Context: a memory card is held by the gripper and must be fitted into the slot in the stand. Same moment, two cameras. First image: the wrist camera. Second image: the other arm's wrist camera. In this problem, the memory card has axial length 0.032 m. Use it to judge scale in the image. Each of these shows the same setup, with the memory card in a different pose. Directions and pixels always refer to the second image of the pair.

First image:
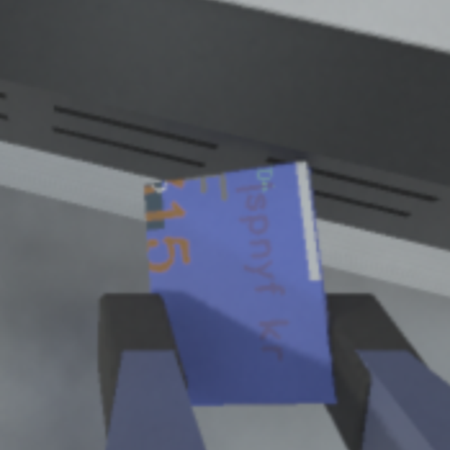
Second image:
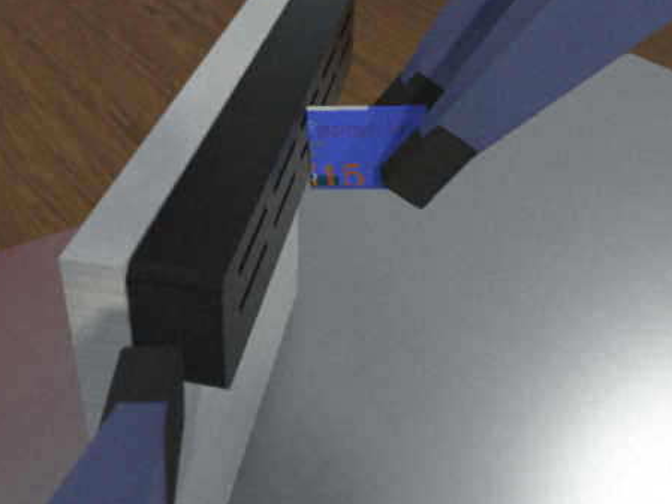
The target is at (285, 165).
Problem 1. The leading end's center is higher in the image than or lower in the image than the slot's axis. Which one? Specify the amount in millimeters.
higher, 5.2 mm
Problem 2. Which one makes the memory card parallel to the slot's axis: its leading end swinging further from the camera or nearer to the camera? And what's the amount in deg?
further, 14°
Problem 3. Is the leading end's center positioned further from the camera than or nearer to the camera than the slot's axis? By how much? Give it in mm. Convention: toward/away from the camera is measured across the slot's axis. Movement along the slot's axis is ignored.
further, 13.3 mm
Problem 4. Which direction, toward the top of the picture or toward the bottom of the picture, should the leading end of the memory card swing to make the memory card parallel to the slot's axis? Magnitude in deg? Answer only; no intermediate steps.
up, 7°
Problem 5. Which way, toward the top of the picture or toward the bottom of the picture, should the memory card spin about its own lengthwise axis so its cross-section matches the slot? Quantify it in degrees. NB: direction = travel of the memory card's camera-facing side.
up, 28°
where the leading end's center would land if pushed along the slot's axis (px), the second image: (296, 145)
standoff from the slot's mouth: 3.0 mm

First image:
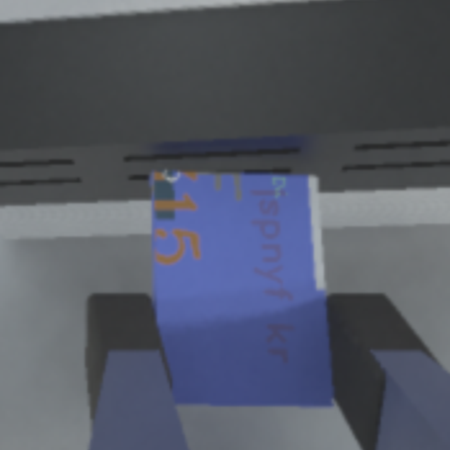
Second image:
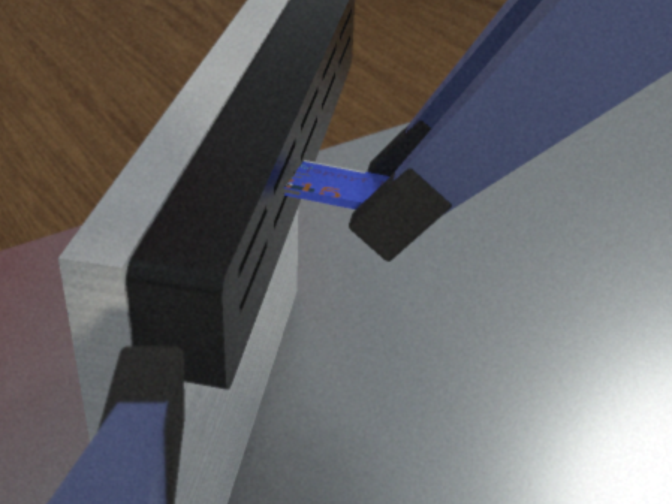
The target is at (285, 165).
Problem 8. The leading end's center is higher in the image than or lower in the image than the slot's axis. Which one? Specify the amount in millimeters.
lower, 2.5 mm
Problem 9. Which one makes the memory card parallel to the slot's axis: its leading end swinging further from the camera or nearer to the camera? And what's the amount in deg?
further, 1°
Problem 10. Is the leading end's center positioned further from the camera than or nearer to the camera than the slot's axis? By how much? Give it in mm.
further, 5.5 mm
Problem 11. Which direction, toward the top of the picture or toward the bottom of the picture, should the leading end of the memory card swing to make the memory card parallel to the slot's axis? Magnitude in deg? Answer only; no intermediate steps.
down, 4°
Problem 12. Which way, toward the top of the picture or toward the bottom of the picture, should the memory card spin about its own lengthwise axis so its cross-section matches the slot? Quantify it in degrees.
down, 14°
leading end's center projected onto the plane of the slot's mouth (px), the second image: (288, 175)
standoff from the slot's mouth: 1.5 mm

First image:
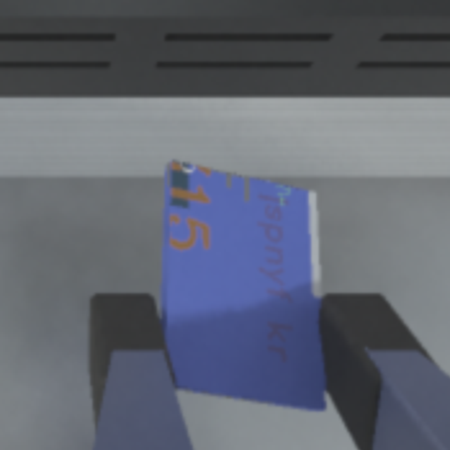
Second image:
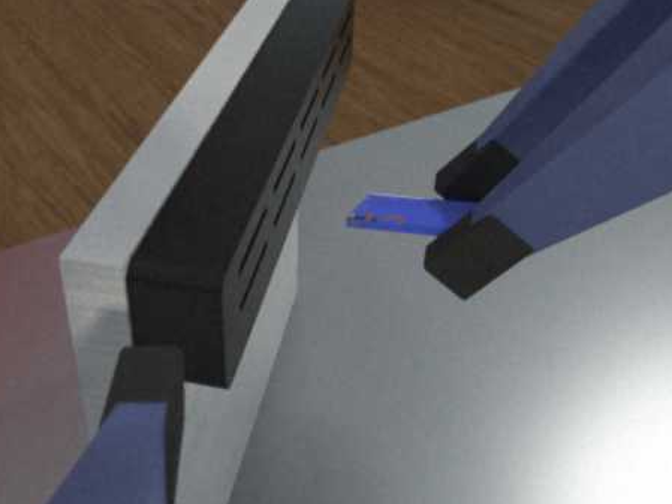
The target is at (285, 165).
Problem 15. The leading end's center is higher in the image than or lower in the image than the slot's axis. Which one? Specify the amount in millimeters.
lower, 8.5 mm
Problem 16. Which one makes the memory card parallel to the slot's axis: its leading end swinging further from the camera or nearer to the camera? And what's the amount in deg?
nearer, 8°
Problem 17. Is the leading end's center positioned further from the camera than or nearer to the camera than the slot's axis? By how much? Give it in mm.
further, 5.2 mm
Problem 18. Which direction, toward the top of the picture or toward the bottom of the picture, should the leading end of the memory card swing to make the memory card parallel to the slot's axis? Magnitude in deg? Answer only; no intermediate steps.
up, 2°
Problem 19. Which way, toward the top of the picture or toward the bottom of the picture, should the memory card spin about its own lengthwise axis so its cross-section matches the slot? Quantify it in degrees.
down, 17°
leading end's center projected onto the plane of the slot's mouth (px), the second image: (284, 199)
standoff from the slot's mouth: 18.4 mm

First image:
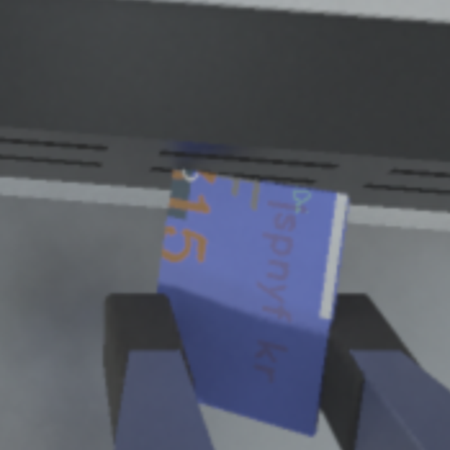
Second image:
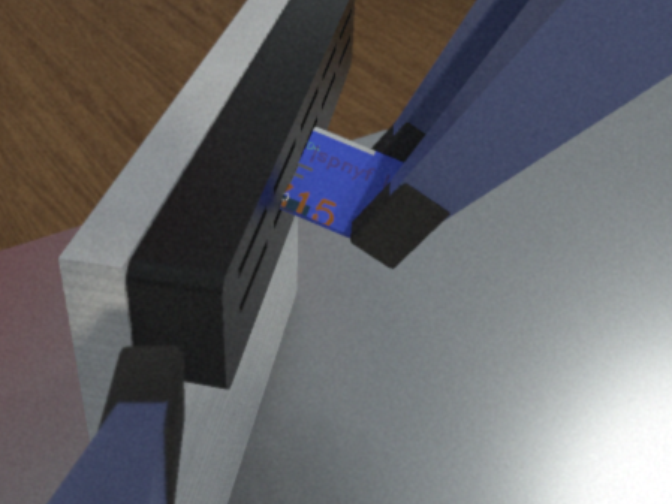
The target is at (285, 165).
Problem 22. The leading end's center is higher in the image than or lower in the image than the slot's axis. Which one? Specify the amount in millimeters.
higher, 0.1 mm
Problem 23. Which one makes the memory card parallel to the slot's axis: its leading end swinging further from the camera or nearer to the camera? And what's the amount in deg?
further, 6°
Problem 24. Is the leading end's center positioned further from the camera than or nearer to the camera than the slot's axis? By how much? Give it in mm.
further, 1.9 mm
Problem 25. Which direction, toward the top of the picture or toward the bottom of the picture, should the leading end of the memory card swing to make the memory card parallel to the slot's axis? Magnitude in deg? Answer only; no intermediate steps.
down, 16°
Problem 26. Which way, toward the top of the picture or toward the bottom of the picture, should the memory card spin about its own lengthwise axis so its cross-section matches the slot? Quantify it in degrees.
up, 28°
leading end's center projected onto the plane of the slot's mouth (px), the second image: (286, 165)
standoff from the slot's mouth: 2.6 mm

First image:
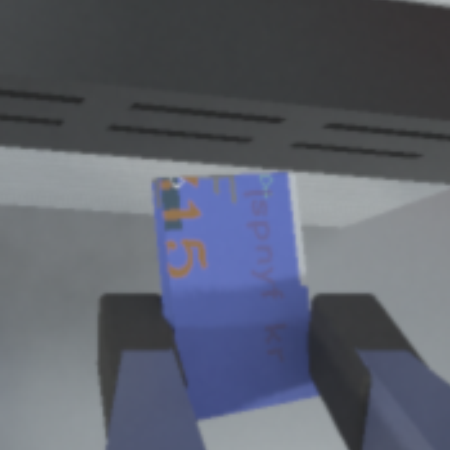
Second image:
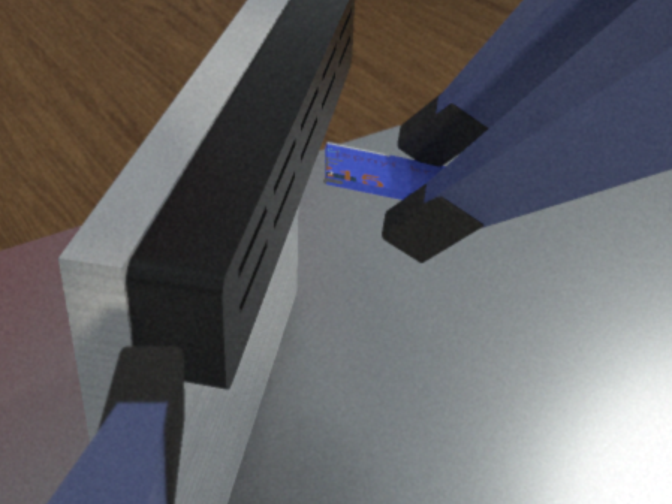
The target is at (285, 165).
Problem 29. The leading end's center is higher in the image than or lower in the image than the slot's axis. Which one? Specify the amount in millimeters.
higher, 2.0 mm
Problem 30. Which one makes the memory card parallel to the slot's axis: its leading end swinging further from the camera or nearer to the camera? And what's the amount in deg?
further, 12°
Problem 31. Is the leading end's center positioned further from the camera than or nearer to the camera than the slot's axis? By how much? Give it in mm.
further, 0.1 mm
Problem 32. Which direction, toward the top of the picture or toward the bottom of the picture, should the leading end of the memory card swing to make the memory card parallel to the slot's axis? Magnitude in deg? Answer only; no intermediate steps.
down, 5°
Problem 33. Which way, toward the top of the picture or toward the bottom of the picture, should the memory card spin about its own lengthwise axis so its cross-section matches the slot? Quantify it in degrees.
down, 11°
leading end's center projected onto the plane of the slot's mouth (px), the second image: (286, 157)
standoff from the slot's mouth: 9.7 mm
